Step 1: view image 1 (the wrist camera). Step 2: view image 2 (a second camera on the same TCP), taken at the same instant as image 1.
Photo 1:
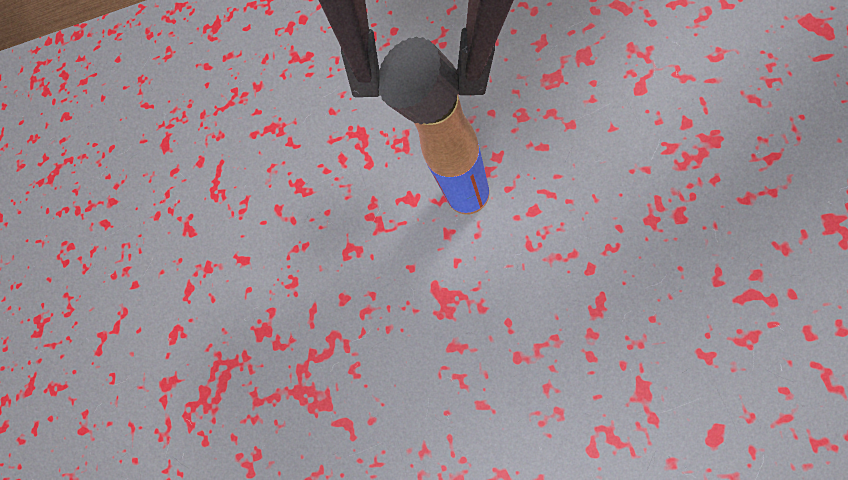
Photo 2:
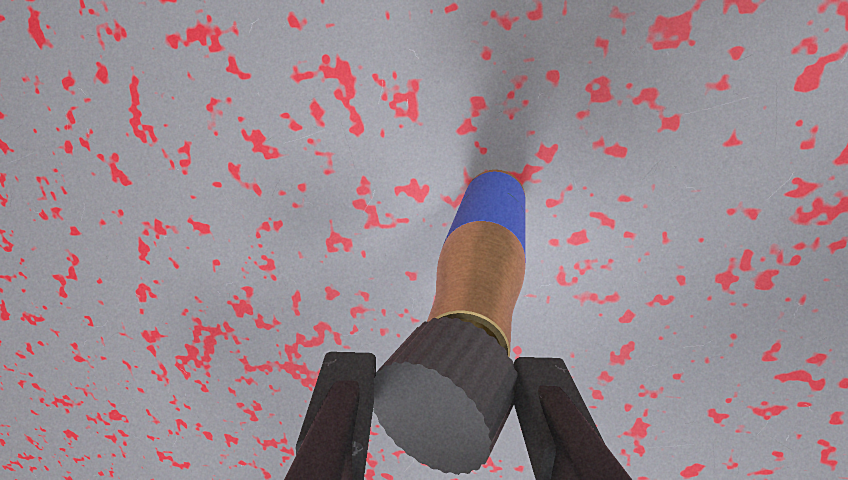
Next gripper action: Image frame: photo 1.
Swing the held component's rear end 17.2° right, pivoting on its leading end. Then guide it straight on.

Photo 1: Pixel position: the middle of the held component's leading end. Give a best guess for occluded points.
[428, 91]

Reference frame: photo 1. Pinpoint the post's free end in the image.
[432, 100]

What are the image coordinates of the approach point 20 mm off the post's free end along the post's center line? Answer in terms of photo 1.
[419, 68]

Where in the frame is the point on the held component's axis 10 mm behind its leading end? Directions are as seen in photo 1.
[414, 78]

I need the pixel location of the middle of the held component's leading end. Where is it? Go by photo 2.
[460, 369]

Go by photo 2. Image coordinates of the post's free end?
[464, 350]

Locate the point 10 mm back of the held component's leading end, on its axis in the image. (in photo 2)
[438, 402]

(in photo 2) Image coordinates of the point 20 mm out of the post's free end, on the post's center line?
[450, 420]

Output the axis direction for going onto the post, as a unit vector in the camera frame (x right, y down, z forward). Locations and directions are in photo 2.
[0.20, -0.38, 0.90]

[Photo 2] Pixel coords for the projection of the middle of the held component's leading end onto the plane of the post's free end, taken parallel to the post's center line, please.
[464, 350]

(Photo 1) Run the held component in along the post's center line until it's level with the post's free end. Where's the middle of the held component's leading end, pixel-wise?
[432, 100]

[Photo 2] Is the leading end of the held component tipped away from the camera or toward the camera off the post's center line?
Toward

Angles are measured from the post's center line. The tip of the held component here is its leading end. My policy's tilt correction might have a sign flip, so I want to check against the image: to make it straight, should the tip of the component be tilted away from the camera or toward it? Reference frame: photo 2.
The tip should be tilted away from the camera.
